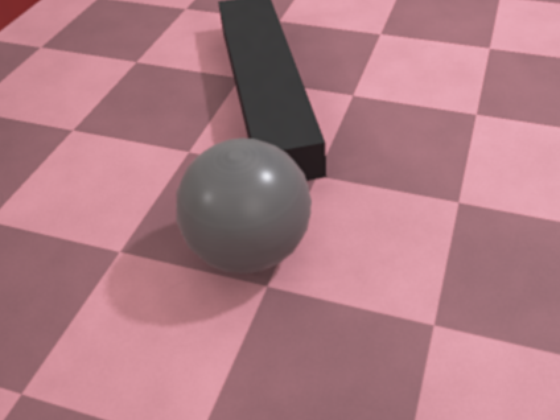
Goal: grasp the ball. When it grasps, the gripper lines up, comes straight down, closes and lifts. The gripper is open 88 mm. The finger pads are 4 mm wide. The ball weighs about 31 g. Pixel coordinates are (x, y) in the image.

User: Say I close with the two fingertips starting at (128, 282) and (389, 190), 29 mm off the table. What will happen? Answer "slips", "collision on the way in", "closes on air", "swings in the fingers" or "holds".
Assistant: slips
